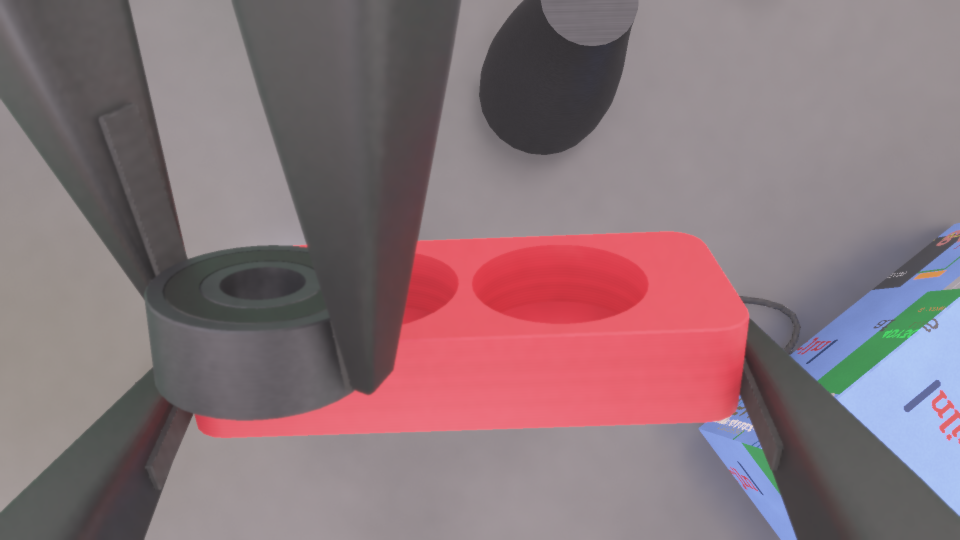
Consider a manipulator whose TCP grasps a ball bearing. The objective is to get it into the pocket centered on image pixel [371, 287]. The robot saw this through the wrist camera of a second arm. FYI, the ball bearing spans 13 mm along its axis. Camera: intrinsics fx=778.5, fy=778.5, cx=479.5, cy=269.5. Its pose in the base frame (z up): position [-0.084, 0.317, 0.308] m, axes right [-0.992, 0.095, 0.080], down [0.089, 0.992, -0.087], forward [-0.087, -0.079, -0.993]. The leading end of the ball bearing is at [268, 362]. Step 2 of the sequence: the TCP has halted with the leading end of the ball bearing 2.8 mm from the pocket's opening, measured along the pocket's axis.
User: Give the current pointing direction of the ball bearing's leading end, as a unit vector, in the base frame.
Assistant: [0.10, 0.89, -0.46]

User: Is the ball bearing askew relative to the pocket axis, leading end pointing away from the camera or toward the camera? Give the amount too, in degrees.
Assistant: Toward, 2.4°

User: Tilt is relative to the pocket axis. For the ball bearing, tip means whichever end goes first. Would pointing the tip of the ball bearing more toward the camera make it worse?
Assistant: Yes

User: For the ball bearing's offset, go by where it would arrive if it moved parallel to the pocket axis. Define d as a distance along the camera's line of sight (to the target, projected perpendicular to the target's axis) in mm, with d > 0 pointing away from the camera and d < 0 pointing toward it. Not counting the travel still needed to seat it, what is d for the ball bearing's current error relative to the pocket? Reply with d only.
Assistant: -26

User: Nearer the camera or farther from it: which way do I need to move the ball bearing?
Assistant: Farther from it.

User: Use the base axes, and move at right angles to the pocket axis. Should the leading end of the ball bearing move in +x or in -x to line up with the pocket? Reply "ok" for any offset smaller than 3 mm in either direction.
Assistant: -x

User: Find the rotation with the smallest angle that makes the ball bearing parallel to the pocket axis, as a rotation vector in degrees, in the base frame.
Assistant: [-3, 3, 5]

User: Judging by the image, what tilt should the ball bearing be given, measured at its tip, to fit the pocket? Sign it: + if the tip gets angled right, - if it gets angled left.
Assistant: 5.9°

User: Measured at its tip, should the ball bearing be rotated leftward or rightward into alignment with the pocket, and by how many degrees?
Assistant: Rightward, 5.9°

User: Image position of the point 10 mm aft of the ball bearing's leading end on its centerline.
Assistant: [264, 303]

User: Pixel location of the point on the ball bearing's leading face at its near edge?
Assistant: [268, 419]

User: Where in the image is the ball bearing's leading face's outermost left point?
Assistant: [155, 370]

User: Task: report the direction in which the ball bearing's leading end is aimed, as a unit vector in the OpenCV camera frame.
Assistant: [-0.05, 0.93, 0.37]

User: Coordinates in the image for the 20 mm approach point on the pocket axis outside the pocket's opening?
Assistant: [360, 188]

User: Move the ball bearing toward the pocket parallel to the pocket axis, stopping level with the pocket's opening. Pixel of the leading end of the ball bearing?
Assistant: [270, 377]

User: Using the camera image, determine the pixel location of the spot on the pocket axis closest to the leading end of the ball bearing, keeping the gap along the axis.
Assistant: [370, 274]
